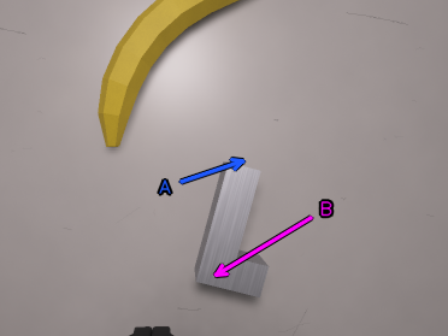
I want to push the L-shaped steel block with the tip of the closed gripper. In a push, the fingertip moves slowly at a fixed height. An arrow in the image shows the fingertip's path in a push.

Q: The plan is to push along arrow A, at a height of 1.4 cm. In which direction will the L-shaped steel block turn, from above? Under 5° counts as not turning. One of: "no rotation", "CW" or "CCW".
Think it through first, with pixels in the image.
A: The push goes from [181, 181] to [242, 161].
In the image, it goes mostly right.
The center of mass is at [229, 233].
The push's line passes above the center of mass.
Pushing right, above the center of mass, turns it clockwise.
Answer: CW
